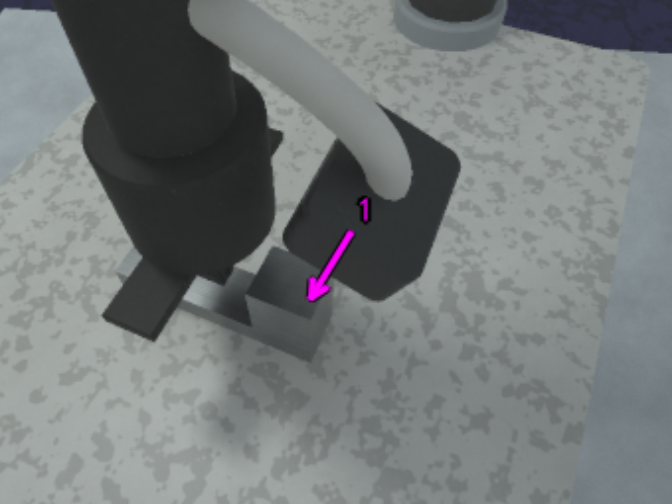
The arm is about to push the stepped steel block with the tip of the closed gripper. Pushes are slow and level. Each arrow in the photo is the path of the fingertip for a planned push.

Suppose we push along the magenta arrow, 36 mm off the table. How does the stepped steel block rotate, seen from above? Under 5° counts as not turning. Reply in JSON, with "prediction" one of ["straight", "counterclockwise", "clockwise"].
{"prediction": "clockwise"}
